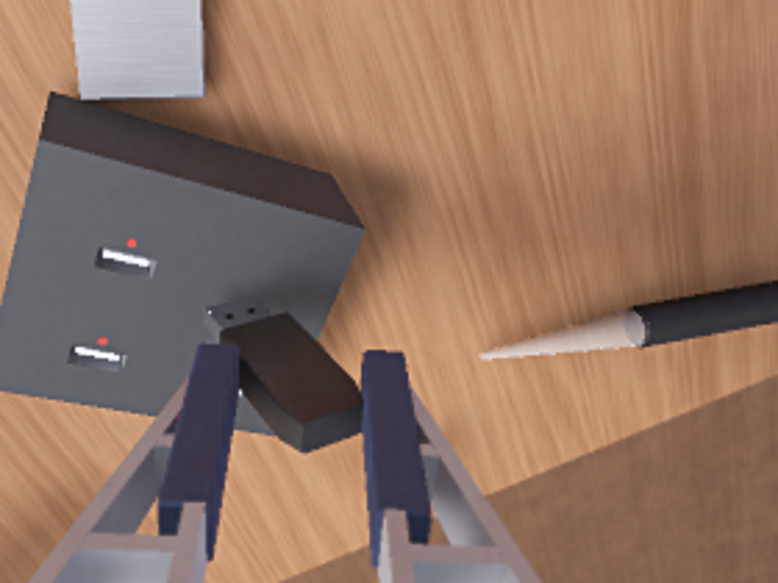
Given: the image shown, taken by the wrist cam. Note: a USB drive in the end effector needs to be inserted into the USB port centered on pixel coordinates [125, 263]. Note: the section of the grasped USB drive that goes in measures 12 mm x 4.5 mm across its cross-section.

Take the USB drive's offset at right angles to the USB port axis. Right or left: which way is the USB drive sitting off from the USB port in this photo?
right

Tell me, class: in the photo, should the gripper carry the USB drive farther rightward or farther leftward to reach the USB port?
It should carry it farther leftward.

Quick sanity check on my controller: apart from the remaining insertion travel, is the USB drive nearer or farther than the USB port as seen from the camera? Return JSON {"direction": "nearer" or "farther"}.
{"direction": "farther"}

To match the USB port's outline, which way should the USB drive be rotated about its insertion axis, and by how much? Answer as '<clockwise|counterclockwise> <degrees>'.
clockwise 18.8

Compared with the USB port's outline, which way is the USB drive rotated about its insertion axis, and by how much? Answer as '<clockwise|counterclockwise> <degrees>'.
counterclockwise 18.8

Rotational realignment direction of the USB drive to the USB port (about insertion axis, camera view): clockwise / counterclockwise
clockwise

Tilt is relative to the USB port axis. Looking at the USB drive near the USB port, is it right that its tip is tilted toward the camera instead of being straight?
Yes

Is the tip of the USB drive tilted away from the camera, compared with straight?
No

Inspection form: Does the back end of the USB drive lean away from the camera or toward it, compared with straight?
The back end leans 3.9° away from the camera.

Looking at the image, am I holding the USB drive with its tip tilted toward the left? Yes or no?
Yes

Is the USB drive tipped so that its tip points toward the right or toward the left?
Its tip points toward the left.

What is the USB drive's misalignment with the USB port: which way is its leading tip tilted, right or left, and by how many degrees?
Left, 18.3 degrees
